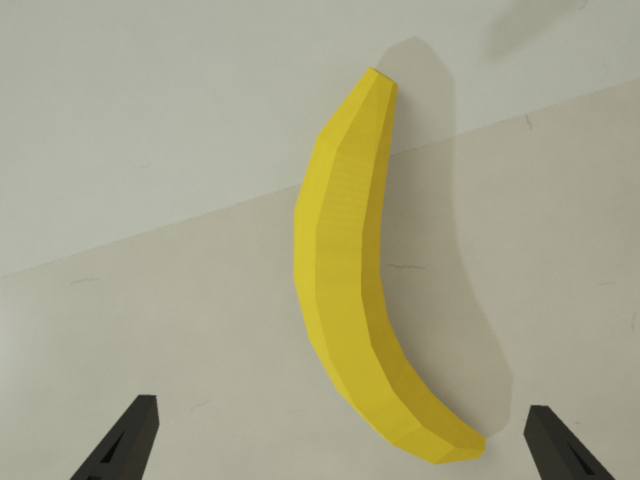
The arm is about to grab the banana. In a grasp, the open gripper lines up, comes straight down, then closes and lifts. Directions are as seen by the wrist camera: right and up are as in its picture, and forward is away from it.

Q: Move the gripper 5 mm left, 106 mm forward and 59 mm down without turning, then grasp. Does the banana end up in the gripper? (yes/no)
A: no

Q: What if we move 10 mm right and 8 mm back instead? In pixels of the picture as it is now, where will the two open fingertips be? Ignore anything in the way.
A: (191, 418) and (581, 428)

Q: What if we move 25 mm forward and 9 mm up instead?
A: (183, 352) and (494, 361)

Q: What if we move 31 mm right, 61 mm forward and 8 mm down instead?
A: (291, 377) and (546, 385)
